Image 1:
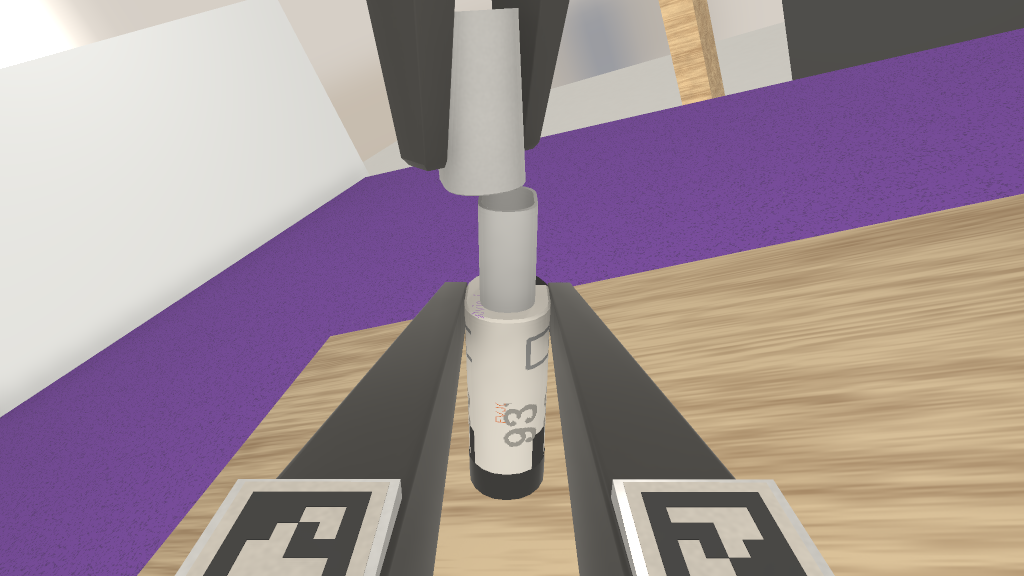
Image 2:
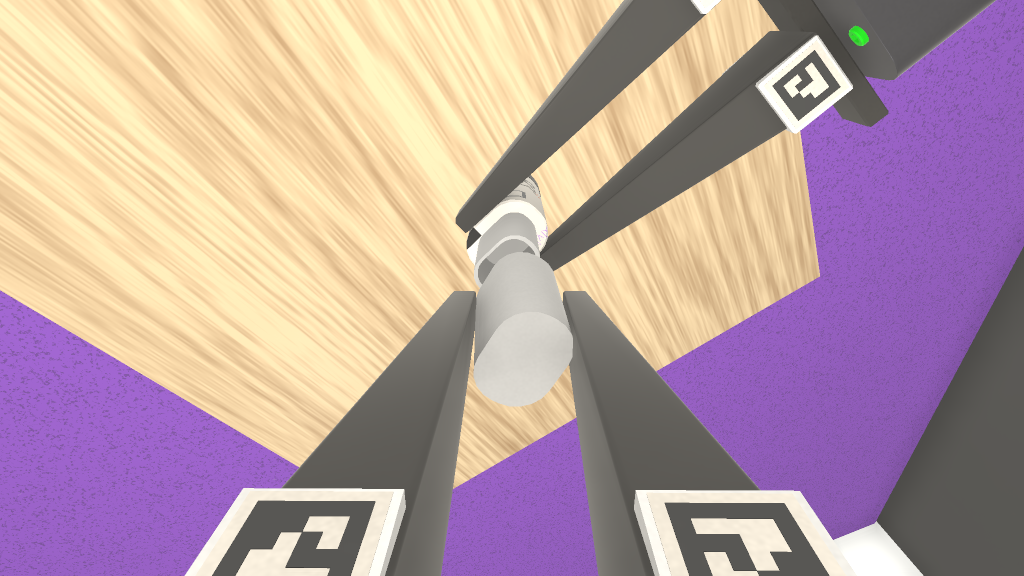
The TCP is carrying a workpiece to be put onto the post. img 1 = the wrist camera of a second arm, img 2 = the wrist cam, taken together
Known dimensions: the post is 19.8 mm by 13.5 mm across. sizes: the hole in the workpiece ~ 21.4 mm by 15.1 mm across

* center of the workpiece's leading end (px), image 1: [481, 180]

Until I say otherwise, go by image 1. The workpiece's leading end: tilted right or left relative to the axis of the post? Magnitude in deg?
3° right

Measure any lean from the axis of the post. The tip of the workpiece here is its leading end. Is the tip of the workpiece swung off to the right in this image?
Yes.
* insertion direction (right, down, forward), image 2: [0.00, -0.38, 0.93]
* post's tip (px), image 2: [506, 267]
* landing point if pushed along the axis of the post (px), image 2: [515, 288]

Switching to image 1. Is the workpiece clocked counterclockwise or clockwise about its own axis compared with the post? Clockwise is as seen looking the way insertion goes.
counterclockwise

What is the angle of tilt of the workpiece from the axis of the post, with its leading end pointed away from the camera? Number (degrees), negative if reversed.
0

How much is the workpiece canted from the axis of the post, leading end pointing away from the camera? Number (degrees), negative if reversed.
0
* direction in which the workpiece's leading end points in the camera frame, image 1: [0.05, 0.89, 0.46]
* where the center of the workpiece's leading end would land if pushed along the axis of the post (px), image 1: [481, 193]

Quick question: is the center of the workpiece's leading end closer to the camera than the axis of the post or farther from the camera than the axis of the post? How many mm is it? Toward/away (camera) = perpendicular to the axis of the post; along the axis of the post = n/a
3 mm farther

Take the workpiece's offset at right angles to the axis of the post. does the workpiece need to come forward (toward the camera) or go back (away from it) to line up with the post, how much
forward, 3 mm
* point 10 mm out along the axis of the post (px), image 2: [506, 280]
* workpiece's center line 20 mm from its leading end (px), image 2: [519, 327]
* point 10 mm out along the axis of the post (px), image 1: [508, 154]
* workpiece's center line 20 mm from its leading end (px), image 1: [474, 89]
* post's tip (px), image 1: [507, 197]
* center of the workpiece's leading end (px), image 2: [515, 292]

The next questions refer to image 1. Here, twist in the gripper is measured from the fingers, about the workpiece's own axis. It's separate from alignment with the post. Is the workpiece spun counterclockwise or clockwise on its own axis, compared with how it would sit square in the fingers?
clockwise

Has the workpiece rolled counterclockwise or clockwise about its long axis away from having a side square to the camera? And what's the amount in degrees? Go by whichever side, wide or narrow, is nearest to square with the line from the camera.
11° counterclockwise
